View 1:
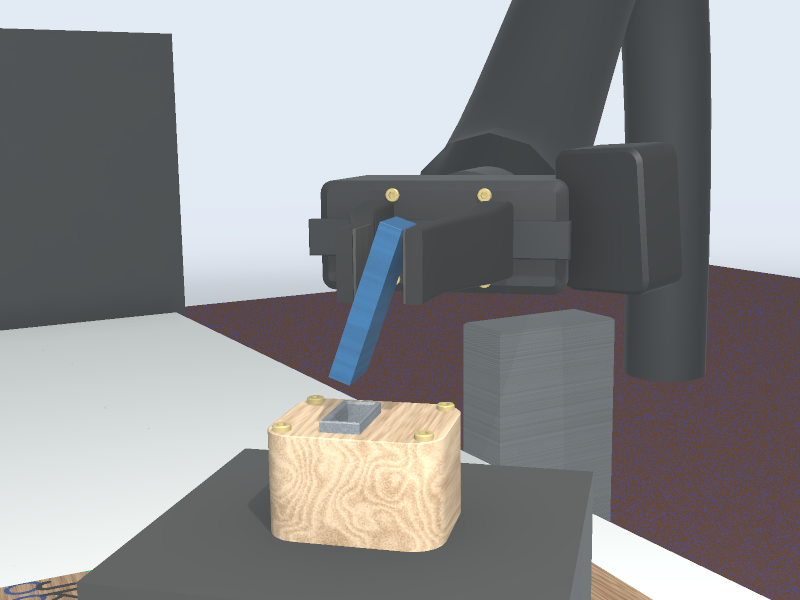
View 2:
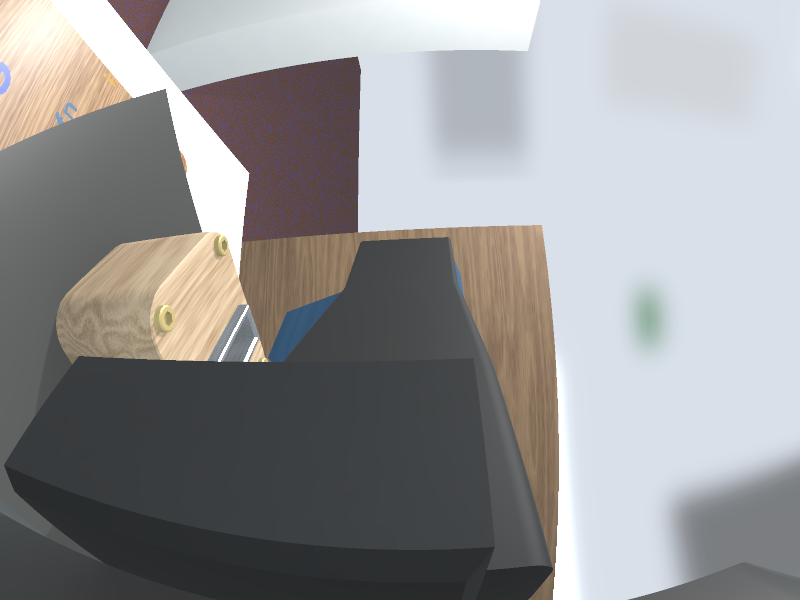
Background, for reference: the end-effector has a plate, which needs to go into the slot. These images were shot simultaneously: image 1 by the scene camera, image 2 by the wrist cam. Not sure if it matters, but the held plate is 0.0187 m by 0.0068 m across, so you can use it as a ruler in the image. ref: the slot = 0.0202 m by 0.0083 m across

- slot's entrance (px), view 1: (351, 410)
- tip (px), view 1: (348, 374)
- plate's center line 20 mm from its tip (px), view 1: (368, 313)
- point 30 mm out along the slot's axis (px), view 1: (348, 314)
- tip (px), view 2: (284, 342)
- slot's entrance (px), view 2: (241, 348)
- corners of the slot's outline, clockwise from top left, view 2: (248, 314), (256, 336), (234, 386), (224, 363)
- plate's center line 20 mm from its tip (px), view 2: (348, 321)
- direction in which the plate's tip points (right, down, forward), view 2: [-0.91, 0.31, 0.26]
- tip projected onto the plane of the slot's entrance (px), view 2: (244, 343)
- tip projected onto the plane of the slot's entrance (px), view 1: (348, 413)

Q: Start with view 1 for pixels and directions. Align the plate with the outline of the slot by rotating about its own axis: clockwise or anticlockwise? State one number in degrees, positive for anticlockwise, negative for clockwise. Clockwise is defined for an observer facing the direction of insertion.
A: 0

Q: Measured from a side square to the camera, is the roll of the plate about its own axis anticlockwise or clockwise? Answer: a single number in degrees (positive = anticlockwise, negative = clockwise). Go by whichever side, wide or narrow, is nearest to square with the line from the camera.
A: -11

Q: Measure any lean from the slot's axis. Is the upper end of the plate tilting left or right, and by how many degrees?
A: Right, 19 degrees

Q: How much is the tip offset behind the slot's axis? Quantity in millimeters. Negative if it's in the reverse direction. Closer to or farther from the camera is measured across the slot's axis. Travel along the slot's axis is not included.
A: -2.2

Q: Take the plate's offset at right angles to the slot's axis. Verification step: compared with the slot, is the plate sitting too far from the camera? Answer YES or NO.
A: NO

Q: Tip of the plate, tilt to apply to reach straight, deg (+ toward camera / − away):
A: 6°

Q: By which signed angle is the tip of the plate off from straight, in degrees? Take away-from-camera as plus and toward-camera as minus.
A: +6°
